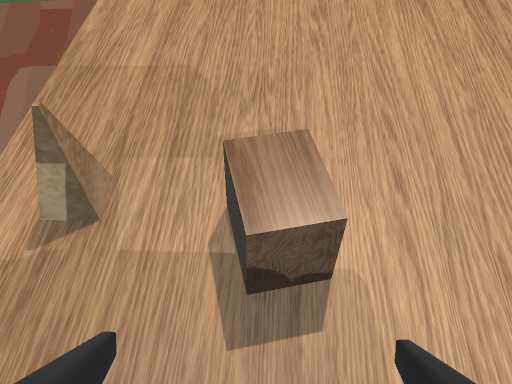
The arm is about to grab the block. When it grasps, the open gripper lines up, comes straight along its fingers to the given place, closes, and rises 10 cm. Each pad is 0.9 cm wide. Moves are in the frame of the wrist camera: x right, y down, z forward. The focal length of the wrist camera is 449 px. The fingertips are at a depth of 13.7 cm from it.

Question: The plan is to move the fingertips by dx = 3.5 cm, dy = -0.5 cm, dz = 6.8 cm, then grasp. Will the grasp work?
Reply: No
